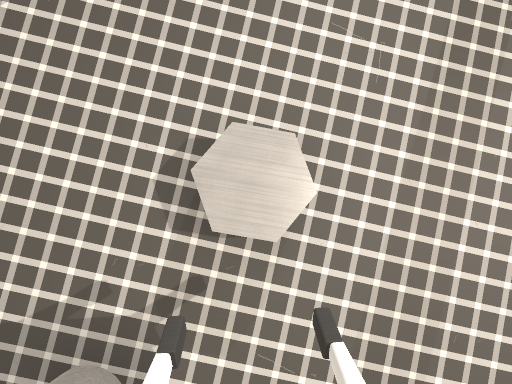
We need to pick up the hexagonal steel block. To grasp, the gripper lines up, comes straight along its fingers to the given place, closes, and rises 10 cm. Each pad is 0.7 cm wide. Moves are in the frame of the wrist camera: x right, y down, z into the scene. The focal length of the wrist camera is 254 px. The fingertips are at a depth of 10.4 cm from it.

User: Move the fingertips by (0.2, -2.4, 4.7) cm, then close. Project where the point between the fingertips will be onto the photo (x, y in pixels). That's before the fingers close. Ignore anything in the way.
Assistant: (256, 239)

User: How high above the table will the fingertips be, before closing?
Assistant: 2.3 cm

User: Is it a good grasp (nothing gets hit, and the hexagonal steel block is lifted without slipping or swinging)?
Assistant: No

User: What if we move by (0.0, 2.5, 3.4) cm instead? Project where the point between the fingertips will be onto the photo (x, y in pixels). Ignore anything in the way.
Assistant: (251, 333)

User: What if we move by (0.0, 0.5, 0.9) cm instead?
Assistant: (250, 321)
